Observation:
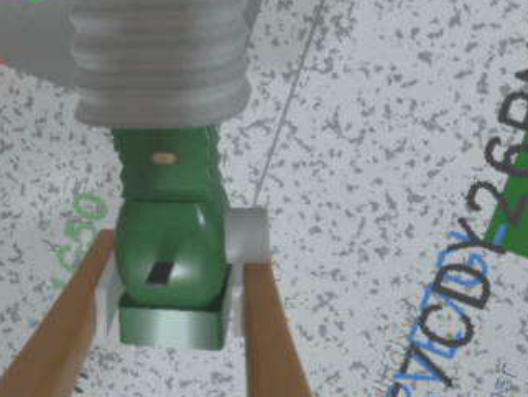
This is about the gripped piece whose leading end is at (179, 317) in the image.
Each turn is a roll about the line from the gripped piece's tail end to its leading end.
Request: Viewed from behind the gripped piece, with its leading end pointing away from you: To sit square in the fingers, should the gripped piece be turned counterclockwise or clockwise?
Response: counterclockwise

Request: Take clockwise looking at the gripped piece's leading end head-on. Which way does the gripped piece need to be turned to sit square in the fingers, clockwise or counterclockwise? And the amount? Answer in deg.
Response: clockwise, 8°

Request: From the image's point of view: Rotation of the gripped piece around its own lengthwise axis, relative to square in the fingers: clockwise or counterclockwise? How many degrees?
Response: clockwise, 8°

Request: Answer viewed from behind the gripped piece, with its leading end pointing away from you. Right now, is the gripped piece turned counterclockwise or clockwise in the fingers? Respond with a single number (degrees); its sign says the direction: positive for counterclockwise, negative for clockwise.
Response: -8
